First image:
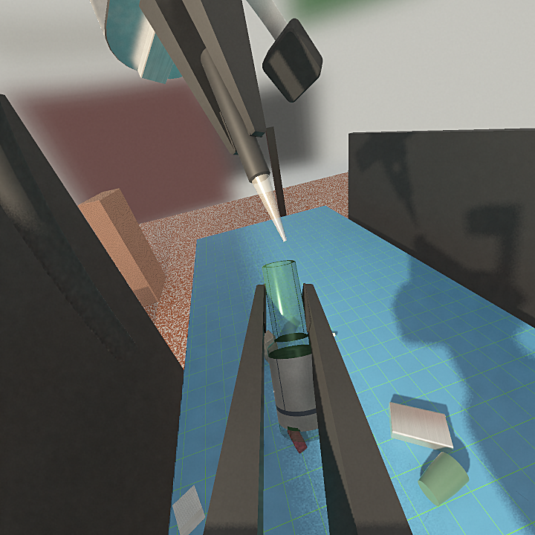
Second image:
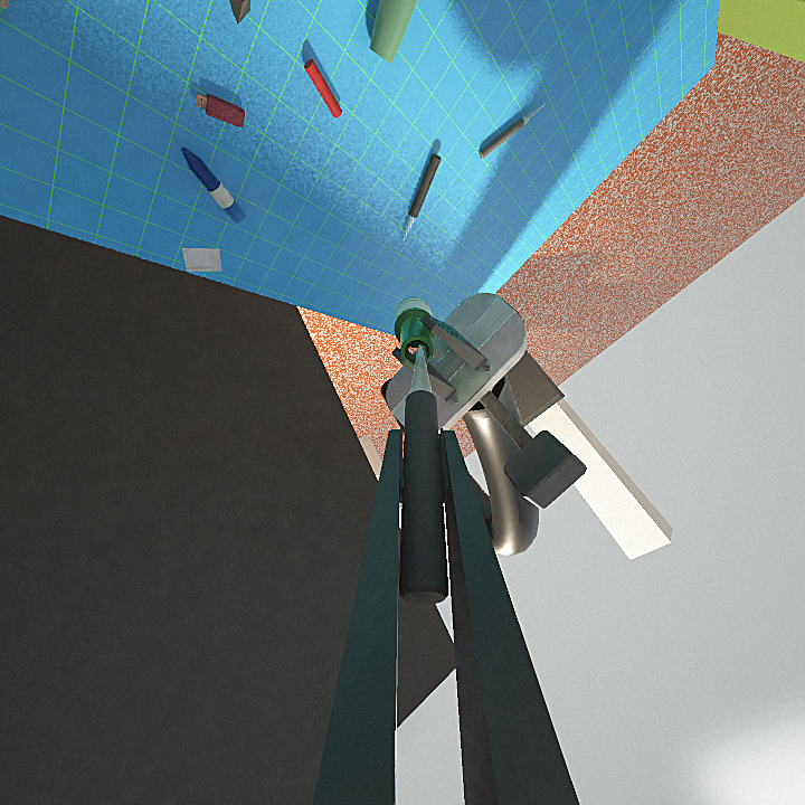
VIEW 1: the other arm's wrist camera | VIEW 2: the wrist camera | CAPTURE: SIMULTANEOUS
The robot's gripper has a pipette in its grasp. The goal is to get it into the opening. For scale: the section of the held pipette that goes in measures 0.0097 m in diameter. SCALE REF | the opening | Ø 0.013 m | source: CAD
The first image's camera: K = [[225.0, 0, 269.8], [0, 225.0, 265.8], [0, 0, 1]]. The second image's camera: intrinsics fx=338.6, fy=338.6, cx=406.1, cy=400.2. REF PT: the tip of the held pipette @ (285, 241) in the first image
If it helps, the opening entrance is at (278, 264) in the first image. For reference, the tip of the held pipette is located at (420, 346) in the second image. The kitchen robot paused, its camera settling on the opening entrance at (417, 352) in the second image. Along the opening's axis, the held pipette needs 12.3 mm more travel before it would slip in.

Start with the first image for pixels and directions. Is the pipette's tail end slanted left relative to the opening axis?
yes
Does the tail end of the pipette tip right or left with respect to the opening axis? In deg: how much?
left, 11.7 degrees
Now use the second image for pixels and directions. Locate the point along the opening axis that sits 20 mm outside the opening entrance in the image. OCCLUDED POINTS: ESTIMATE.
(418, 367)
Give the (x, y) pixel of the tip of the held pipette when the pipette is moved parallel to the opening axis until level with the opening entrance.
(419, 338)
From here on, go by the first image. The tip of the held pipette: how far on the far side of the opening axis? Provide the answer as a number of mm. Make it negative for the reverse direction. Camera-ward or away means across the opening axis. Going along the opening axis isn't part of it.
4.7
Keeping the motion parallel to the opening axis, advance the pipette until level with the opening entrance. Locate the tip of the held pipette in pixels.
(289, 263)
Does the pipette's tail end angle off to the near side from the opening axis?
yes
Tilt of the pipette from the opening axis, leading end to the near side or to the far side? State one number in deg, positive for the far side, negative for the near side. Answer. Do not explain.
10.8
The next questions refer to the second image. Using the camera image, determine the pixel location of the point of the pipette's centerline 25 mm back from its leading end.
(420, 382)
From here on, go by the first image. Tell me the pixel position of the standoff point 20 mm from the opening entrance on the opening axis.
(272, 226)
